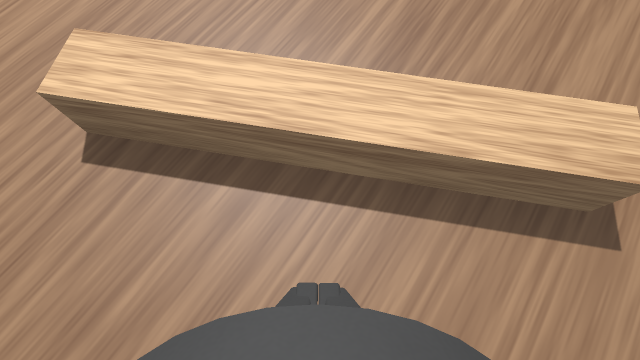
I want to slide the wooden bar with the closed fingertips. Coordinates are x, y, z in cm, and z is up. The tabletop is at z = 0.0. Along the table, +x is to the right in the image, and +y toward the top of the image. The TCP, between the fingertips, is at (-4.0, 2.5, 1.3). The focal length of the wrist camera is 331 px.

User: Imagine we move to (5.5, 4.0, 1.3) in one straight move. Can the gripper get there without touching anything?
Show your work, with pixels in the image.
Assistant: Path of the gripper's tip: (318, 301) to (594, 257)
Height above the table: 1.3 cm to 1.3 cm
Nothing is in the way.
Answer: Yes.

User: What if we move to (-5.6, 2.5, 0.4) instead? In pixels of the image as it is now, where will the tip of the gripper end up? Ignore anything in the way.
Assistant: (273, 302)

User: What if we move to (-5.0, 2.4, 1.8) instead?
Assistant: (286, 305)
